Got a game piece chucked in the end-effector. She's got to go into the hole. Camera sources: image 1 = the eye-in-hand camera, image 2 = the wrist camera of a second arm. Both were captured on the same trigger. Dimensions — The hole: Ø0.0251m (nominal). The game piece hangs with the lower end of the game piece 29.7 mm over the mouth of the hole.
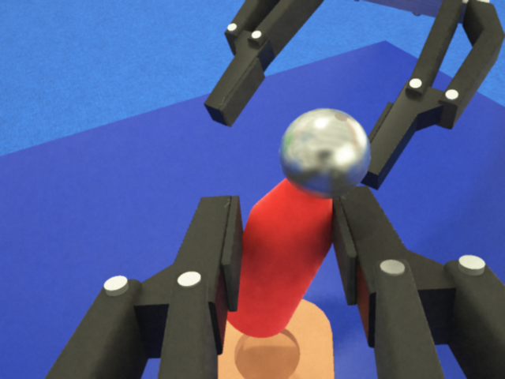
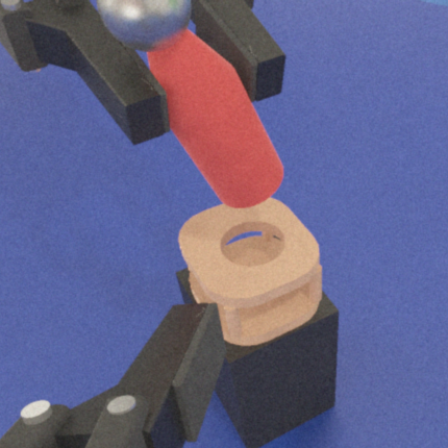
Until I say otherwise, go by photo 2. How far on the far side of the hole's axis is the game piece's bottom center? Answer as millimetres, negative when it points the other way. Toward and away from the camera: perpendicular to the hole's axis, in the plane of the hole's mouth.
-0.6
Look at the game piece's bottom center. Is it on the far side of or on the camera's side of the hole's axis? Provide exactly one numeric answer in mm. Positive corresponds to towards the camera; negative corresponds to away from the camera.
+0.6
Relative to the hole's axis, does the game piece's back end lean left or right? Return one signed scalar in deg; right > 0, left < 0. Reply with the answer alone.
-18
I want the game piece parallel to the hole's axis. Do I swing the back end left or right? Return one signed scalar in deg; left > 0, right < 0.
-18
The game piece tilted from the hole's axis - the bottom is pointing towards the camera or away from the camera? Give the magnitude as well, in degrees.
away, 9°
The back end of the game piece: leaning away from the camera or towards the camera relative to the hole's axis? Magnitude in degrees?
towards, 9°
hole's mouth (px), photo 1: (266, 353)
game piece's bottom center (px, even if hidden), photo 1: (256, 305)
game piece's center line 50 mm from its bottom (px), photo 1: (302, 202)
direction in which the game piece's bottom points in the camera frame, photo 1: [-0.25, 0.72, 0.65]
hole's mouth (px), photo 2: (252, 242)
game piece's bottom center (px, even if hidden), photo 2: (250, 180)
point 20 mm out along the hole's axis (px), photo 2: (247, 202)
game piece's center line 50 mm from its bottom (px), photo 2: (178, 59)
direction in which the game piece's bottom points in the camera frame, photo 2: [0.28, 0.49, 0.83]
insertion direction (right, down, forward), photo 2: [0.00, 0.67, 0.75]
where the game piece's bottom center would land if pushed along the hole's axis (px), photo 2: (257, 243)
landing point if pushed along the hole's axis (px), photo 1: (263, 350)
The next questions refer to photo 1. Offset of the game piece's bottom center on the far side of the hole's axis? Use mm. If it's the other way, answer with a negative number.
+1.5
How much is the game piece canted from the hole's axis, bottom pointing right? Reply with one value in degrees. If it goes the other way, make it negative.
-19
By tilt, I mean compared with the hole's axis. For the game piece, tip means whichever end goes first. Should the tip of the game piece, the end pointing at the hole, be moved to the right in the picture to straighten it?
Yes
